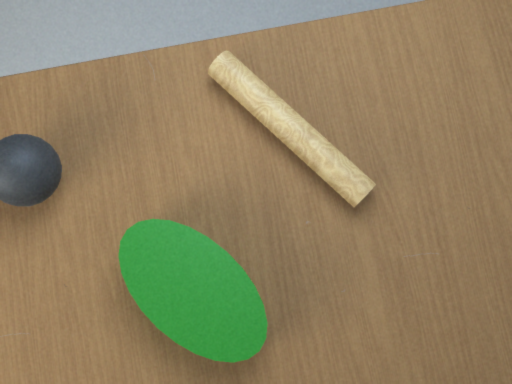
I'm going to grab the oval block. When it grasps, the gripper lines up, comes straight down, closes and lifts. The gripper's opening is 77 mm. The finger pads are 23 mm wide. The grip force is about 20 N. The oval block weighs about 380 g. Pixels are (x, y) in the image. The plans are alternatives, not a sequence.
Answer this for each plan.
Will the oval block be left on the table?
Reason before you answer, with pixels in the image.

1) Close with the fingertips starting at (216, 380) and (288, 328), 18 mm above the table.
Way in: clear.
The fingers overlap it by 23 mm from their tips.
They meet a corner or a slope.
That's too steep for friction to hold.
Answer: Yes.

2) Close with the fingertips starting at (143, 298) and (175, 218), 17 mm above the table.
Way in: a finger hits the oval block at (148, 304).
Answer: Yes.
